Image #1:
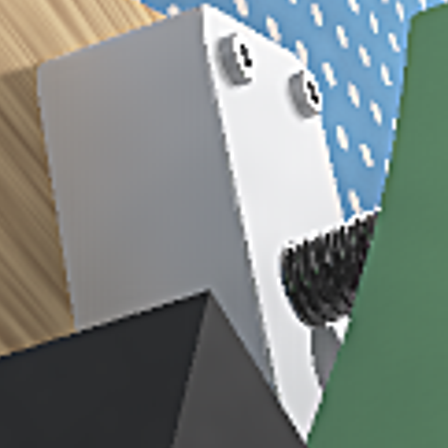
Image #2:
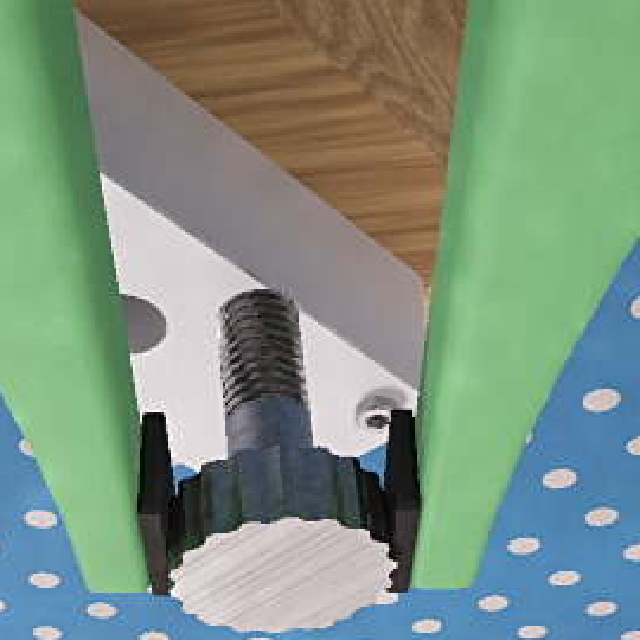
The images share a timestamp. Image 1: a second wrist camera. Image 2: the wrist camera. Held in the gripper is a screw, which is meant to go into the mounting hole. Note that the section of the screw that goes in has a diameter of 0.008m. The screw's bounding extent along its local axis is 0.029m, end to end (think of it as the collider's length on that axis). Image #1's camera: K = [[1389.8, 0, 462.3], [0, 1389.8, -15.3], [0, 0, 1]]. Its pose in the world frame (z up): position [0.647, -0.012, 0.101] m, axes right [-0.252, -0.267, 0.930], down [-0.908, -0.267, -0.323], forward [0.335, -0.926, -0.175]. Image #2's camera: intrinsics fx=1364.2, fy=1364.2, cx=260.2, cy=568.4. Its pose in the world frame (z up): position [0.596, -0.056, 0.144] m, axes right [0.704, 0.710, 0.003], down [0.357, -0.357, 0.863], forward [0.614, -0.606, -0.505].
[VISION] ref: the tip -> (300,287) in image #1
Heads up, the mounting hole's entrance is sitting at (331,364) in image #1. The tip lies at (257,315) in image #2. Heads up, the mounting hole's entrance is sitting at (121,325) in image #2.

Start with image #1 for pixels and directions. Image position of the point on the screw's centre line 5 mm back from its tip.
(351,267)
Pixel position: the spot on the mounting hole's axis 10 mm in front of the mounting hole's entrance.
(429,335)
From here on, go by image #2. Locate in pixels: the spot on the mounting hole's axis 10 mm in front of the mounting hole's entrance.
(115,405)
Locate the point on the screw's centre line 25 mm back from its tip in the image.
(279,539)
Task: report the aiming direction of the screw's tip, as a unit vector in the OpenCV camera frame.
[-0.07, -0.86, 0.51]
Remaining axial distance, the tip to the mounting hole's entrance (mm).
3.7 mm
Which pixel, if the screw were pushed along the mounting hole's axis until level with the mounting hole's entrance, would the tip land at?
(257,285)
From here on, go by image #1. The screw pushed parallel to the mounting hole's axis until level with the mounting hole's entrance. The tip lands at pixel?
(260,299)
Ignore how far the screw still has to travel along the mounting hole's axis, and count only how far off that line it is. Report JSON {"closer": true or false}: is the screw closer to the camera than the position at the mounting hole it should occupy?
{"closer": true}
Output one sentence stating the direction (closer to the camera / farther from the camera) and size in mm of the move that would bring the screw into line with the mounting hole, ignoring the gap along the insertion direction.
Move it 12.9 mm farther from the camera.
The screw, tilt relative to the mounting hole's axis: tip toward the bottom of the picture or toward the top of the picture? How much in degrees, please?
down, 3°
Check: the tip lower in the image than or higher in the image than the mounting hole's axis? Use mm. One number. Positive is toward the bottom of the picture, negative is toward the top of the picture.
-7.3
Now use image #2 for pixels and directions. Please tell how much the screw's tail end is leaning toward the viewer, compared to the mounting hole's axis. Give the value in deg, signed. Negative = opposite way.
0
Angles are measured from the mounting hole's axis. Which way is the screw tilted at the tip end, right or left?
Left
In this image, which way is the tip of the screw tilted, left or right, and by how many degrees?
Left, 4 degrees
